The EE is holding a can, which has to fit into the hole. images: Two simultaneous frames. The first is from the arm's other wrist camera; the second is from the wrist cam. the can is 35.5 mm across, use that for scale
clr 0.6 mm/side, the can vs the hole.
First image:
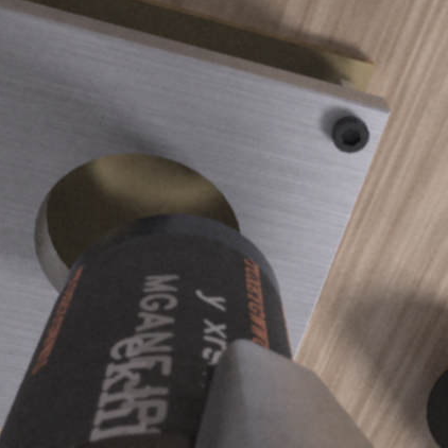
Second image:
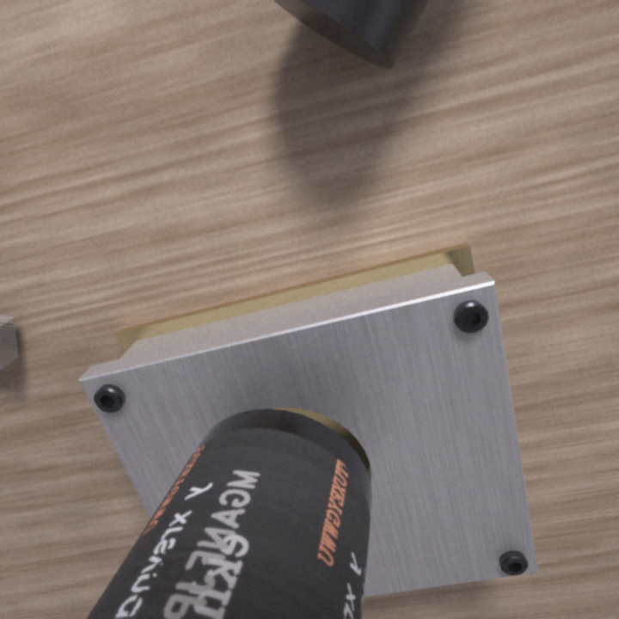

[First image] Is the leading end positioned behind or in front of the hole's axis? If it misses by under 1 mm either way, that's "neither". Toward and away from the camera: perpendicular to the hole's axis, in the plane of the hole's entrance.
Behind
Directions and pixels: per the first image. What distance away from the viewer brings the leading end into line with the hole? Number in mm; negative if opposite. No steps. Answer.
-2
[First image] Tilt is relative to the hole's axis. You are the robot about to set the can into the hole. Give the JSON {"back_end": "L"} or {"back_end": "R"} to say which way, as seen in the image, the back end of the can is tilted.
{"back_end": "R"}
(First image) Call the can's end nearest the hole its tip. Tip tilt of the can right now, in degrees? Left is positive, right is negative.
+3°
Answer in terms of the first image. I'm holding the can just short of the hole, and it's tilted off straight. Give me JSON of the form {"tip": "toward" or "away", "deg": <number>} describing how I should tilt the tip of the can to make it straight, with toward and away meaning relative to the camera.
{"tip": "toward", "deg": 7}
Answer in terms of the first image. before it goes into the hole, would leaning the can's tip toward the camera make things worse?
no
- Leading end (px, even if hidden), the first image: (173, 307)
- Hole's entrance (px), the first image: (138, 245)
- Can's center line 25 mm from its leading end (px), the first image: (159, 433)
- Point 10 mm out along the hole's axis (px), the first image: (127, 283)
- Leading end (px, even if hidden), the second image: (282, 480)
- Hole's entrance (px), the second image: (289, 477)
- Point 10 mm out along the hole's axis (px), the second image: (284, 511)
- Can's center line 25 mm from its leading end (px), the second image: (242, 595)
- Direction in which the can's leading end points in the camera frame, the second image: [0.19, -0.36, 0.91]
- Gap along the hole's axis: 11 mm
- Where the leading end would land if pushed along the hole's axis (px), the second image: (288, 445)
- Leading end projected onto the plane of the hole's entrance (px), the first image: (181, 265)
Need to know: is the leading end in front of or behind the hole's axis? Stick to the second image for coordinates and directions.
In front
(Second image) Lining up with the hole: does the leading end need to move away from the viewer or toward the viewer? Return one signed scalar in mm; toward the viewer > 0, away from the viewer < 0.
-8
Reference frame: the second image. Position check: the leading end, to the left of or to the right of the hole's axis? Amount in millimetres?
Left, 1 mm
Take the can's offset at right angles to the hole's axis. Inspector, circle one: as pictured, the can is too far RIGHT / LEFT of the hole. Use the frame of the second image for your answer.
Left
